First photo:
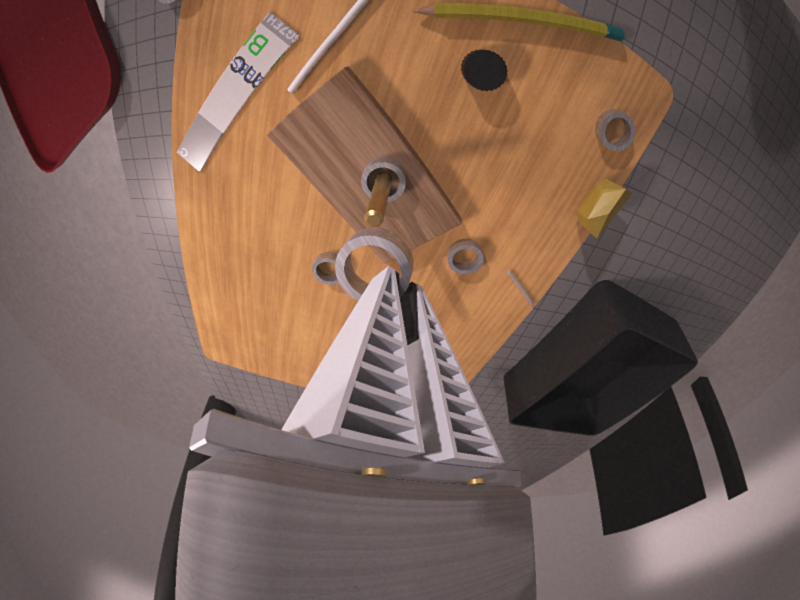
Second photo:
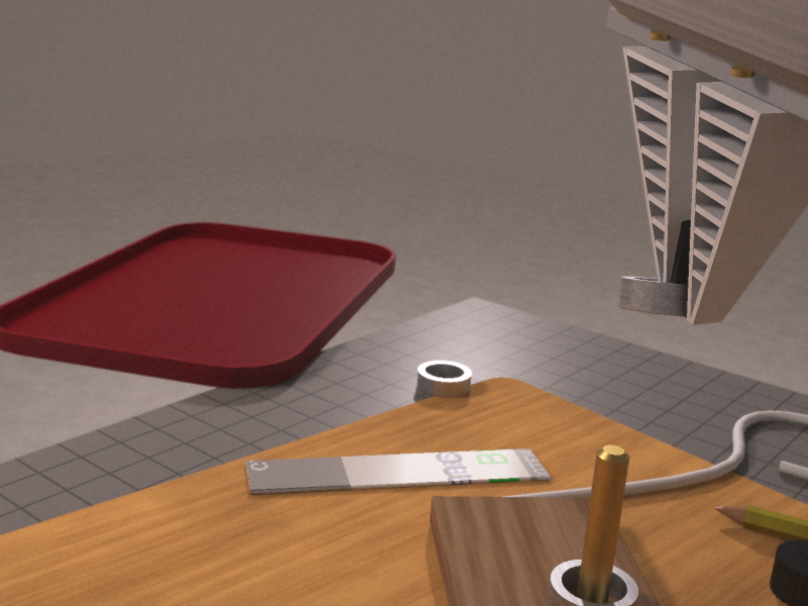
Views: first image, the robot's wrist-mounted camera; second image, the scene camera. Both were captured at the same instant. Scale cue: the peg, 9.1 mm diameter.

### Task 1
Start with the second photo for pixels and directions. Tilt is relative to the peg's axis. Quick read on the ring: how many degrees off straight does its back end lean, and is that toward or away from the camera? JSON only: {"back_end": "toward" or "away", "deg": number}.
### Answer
{"back_end": "away", "deg": 13.3}
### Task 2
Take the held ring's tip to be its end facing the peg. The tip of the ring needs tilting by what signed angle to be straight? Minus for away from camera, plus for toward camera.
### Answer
-13.3°
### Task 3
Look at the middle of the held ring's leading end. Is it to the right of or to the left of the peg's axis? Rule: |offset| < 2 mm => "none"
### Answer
right
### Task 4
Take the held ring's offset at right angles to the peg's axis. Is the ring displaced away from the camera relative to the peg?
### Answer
Yes
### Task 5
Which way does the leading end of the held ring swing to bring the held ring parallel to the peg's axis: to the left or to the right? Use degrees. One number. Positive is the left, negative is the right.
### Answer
2.5
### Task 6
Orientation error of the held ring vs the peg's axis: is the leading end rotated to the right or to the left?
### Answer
right
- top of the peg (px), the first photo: (373, 220)
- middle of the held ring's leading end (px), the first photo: (377, 261)
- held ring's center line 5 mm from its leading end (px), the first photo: (374, 268)
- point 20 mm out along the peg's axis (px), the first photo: (367, 244)
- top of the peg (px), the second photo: (613, 449)
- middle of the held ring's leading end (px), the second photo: (666, 311)
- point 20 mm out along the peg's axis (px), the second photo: (623, 383)
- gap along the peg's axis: 40.3 mm
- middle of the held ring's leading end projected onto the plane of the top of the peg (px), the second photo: (645, 447)
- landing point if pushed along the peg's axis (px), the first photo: (387, 207)
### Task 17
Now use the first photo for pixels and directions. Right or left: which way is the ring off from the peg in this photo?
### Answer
It's off to the right.
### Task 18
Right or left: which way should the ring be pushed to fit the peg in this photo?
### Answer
It should be pushed to the left.
